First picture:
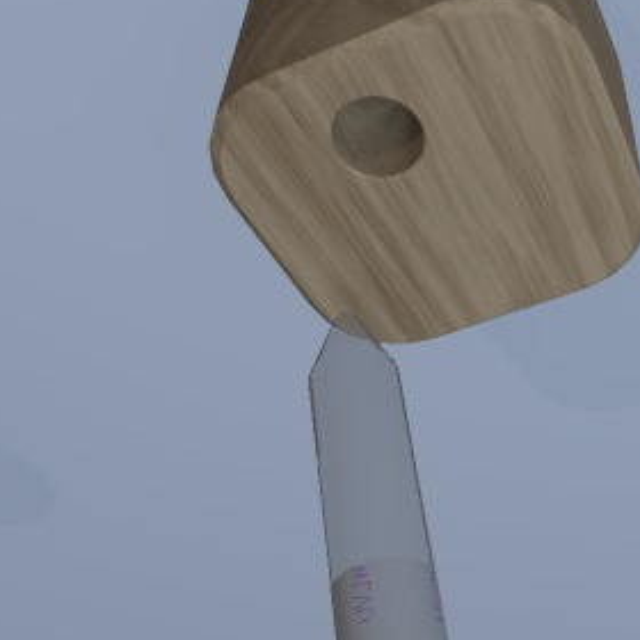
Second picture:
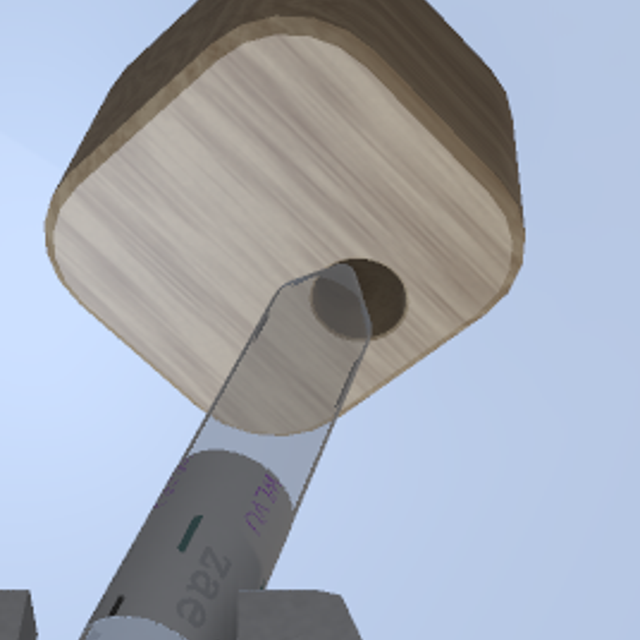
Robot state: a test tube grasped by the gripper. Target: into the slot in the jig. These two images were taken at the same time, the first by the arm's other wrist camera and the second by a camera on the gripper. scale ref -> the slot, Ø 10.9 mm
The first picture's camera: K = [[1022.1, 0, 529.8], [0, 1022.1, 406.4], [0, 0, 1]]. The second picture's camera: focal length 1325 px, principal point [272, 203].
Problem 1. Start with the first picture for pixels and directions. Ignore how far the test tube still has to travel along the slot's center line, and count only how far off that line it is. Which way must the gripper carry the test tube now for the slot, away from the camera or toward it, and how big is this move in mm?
Toward the camera, 14 mm.

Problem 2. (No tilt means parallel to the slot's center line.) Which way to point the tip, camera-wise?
Away from the camera.

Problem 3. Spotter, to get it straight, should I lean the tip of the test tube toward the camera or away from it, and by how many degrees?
Away from the camera, 2°

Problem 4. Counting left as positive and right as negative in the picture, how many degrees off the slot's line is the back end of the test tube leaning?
-10°

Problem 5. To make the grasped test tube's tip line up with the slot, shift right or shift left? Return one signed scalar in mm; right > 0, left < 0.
2

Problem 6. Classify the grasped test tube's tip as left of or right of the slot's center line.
Left

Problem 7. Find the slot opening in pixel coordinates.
[377, 139]

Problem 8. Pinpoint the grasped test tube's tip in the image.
[345, 319]

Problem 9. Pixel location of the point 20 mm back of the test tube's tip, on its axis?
[365, 458]

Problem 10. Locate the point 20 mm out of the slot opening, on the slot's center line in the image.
[367, 249]

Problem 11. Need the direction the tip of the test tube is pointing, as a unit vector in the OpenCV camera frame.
[-0.21, -0.77, 0.60]

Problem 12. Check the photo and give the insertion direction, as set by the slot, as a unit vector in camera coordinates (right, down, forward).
[-0.04, -0.74, 0.67]

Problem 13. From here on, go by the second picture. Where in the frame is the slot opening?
[359, 300]

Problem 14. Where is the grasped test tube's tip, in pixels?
[343, 274]

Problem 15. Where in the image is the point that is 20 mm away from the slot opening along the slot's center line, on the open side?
[348, 406]

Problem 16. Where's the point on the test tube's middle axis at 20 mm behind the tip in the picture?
[285, 390]

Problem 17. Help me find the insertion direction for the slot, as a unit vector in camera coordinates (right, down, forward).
[0.11, -0.48, 0.87]

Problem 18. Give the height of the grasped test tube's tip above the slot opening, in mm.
17

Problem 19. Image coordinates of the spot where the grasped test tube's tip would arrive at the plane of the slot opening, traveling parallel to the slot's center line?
[353, 195]

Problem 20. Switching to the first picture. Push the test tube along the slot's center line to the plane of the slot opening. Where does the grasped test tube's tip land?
[355, 229]
